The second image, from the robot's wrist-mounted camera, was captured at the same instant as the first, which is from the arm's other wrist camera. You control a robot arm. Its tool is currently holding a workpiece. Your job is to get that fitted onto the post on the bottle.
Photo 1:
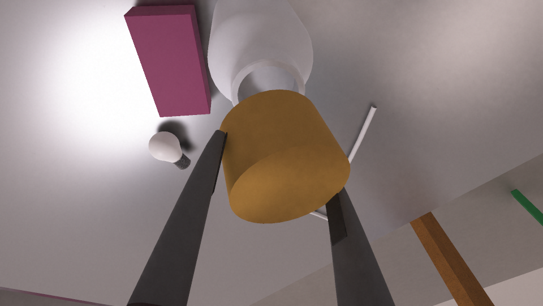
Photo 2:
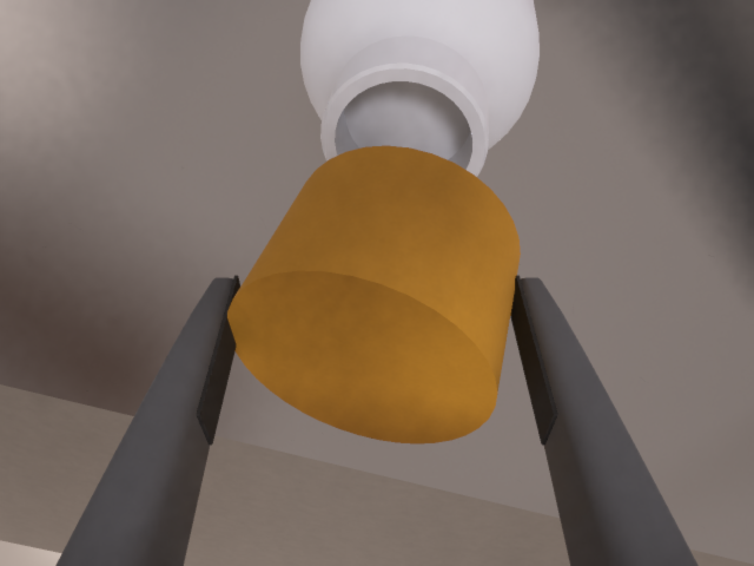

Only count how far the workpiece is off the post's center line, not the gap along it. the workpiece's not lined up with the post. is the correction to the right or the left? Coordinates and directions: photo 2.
to the left

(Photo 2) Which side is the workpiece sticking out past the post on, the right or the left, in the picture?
right

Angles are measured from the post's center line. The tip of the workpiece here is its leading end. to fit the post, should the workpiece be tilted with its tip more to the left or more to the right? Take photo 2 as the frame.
left

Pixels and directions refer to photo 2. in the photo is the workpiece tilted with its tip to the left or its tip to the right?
right
